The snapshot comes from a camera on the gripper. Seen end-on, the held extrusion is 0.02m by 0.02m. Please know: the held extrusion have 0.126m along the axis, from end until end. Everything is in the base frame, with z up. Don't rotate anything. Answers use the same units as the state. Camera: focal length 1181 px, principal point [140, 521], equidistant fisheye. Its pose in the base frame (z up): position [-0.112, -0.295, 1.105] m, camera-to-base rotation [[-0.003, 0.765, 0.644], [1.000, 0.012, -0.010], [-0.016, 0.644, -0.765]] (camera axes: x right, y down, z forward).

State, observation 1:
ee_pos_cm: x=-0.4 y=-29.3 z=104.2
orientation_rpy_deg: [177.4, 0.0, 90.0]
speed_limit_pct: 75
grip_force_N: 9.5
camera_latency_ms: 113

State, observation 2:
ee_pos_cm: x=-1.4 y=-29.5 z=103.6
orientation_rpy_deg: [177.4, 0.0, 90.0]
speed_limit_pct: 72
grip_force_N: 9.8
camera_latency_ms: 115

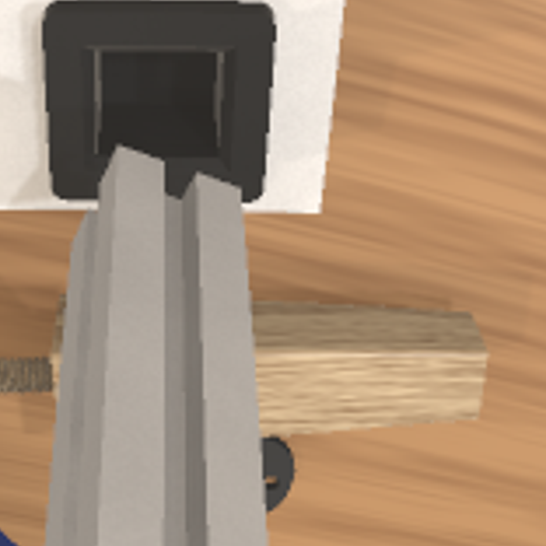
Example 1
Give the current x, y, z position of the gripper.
x=-1.4 y=-29.5 z=103.6

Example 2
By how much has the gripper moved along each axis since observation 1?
x=-1.0 y=-0.2 z=-0.6

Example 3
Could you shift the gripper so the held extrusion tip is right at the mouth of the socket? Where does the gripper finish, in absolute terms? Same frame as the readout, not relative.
x=-2.4 y=-29.5 z=101.5

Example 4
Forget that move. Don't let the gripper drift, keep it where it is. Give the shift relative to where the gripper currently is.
x=0.0 y=0.0 z=0.0

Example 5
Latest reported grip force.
9.8 N
